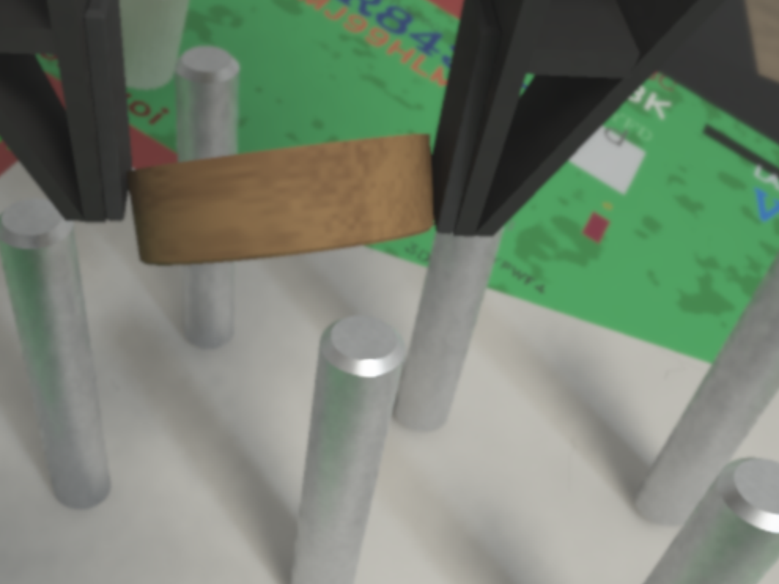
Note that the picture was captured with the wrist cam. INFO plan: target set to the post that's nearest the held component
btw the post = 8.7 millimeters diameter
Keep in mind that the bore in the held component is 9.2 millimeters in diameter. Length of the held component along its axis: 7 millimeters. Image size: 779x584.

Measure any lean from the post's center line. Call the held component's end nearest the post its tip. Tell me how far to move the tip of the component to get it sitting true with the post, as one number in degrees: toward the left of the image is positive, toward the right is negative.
12.1°
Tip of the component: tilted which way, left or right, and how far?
12.1° to the right
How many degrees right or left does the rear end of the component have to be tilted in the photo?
12.1° right.
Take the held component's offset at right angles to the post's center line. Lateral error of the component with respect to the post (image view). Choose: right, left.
Left
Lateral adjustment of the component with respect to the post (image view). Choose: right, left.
Right
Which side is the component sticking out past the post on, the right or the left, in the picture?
left
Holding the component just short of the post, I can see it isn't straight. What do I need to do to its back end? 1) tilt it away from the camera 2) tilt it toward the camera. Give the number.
2
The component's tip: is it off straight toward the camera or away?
Toward, by 31.9°.
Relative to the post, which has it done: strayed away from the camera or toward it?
toward
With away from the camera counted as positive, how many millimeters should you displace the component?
9 mm
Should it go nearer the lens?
No
